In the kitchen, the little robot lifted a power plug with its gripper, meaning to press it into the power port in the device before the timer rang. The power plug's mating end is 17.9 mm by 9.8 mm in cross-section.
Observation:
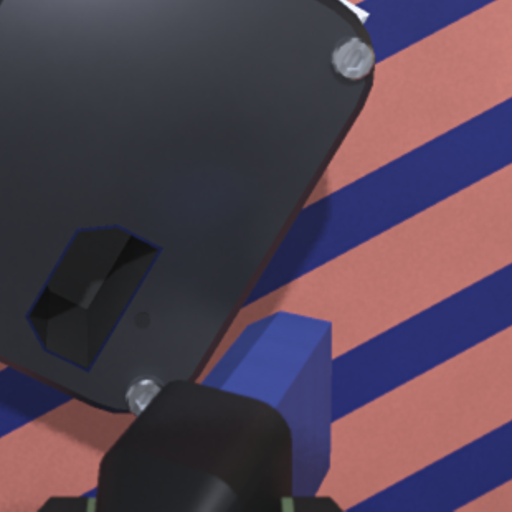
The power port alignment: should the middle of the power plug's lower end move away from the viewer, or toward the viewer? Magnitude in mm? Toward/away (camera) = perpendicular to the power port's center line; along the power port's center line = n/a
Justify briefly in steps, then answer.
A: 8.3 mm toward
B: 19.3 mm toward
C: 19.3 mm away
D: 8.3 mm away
Tip at [289, 383], power port at [88, 291]
Gap along the axis ≈ 17.7 mm
Pushed straight in, it lands at [262, 314]
Its miss has a component of 61.0 px away from the viewer
Scale that way ≈ 7.38 px/mm
Offset = 61.0 / 7.38 = 8.3 mm
Final answer: A
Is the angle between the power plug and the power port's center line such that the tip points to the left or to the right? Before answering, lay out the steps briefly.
Tip at [289, 383]
20 mm back along its center line: [215, 496]
If it were straight, that would be at [333, 494]
The difference has a component of 114.6 px to the left
At about 10.72 px/mm, that's 114.6 / 10.72 = 10.7 mm
Its back end leans asin(10.7 / 20) = 32° that way, so its tip points to the right
Final answer: Right
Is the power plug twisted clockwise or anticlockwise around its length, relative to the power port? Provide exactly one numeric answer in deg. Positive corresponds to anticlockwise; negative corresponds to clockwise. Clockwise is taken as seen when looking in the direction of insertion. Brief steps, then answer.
Across its tip, its midline runs from [249, 373] to [332, 394]
Matched to the power port, that would run from [254, 355] to [325, 413]
So it's rolled about 31° anticlockwise
Final answer: 31
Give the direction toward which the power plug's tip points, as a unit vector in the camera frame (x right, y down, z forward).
[0.44, -0.22, 0.87]
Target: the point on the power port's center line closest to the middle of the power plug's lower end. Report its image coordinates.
[89, 360]
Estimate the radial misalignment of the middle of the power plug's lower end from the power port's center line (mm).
22.5 mm
